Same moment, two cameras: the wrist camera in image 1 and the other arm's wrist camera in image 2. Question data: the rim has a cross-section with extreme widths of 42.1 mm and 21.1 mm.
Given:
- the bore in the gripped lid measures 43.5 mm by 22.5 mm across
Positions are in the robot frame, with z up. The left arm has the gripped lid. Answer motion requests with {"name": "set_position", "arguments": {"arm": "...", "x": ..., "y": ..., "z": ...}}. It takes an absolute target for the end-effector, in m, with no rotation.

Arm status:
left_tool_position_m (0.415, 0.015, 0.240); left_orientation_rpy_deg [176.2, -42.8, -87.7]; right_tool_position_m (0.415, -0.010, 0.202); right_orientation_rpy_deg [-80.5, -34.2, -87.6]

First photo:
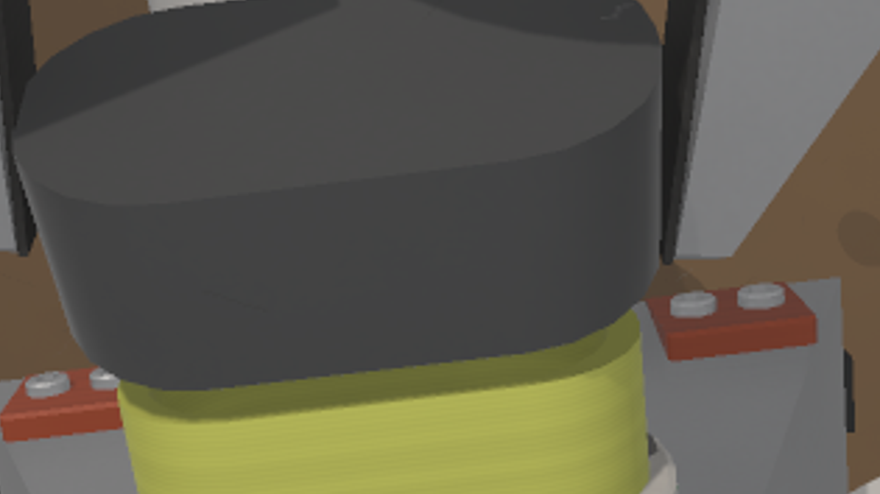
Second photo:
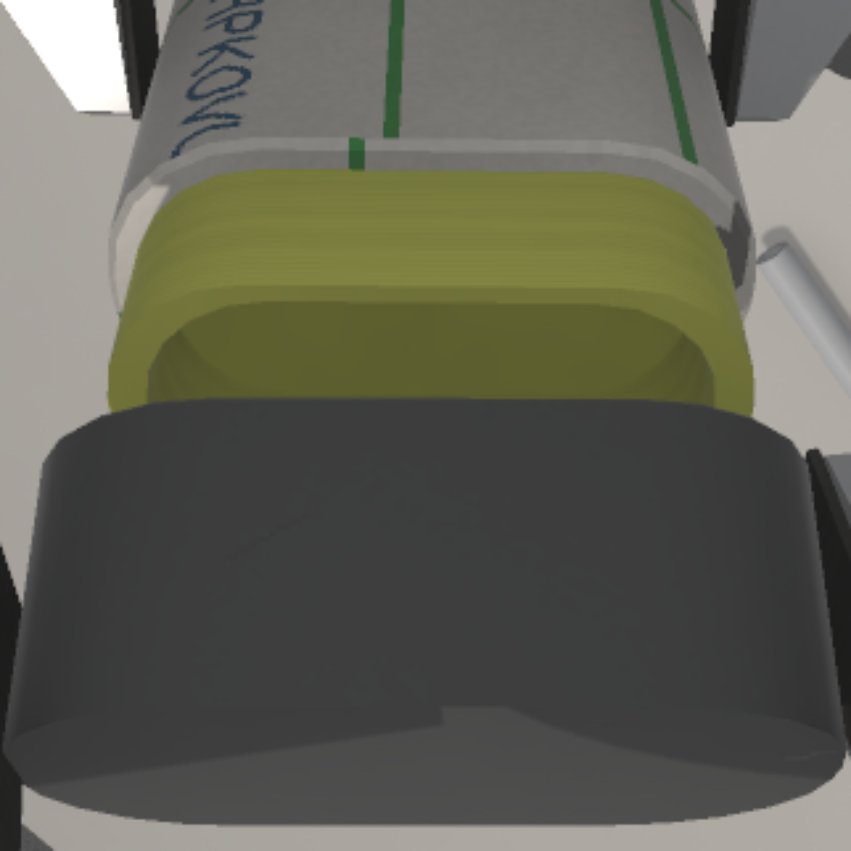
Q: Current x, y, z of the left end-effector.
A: (0.415, 0.015, 0.240)

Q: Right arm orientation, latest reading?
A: [-80.5, -34.2, -87.6]

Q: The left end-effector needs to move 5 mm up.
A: {"name": "set_position", "arguments": {"arm": "left", "x": 0.415, "y": 0.015, "z": 0.245}}
